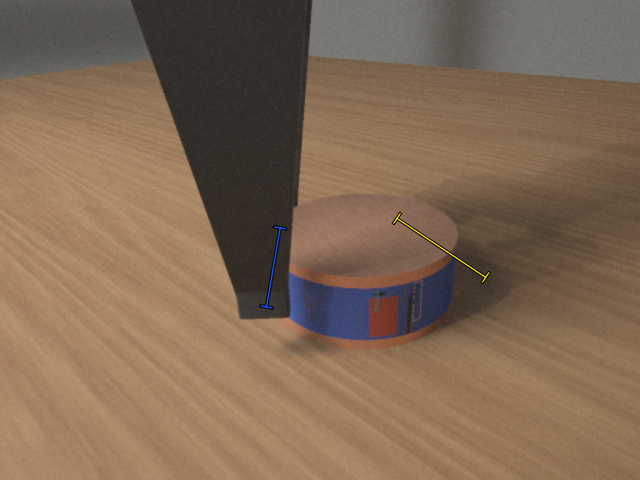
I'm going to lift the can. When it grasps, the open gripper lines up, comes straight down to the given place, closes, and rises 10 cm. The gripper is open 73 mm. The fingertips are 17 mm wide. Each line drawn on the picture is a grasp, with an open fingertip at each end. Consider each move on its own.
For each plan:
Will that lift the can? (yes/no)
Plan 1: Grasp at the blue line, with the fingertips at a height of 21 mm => no
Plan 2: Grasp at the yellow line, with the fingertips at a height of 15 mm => no
